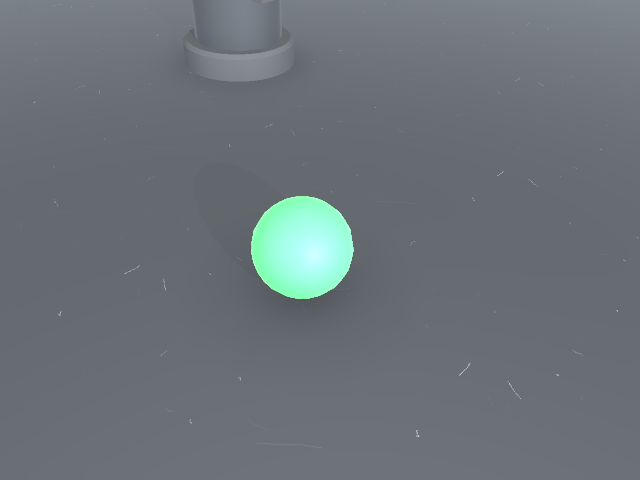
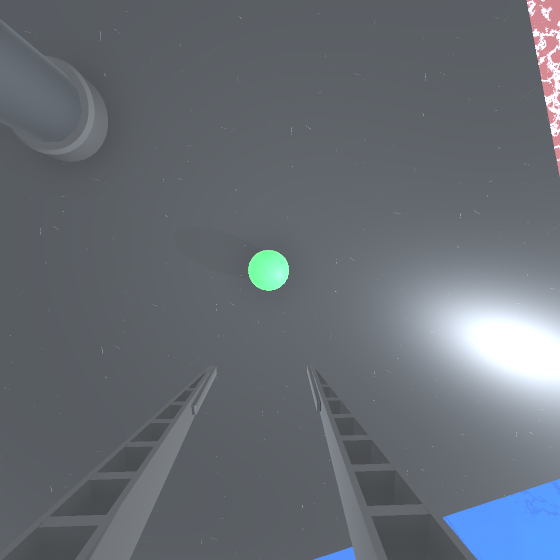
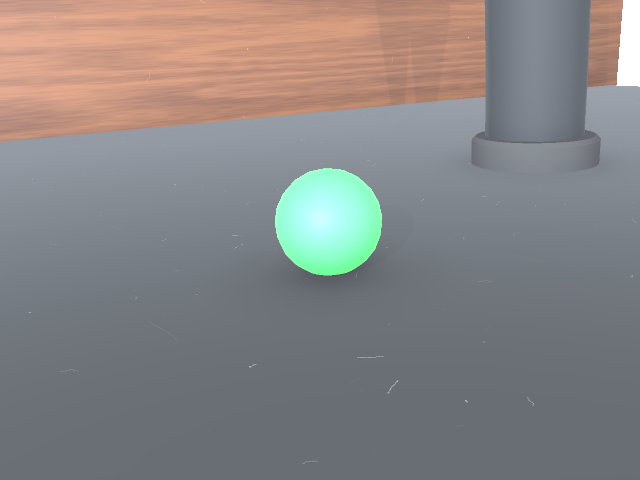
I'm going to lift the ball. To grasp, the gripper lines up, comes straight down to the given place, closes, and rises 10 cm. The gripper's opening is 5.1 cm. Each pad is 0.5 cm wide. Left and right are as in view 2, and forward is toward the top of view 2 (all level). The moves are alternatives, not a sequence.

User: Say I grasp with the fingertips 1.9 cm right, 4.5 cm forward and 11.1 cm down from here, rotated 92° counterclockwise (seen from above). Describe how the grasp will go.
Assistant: A finger catches its edge, and pushes it aside.

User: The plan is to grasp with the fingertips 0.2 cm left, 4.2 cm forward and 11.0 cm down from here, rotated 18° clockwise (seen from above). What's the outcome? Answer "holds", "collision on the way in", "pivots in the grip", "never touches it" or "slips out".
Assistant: holds

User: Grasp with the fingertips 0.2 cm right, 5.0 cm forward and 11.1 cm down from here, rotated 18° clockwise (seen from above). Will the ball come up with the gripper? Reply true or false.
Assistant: true

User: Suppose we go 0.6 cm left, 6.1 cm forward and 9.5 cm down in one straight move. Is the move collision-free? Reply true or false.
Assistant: true

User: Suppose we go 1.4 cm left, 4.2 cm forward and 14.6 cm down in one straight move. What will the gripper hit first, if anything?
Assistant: The ball

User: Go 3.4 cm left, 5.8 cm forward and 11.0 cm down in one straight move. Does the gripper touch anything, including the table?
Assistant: Yes
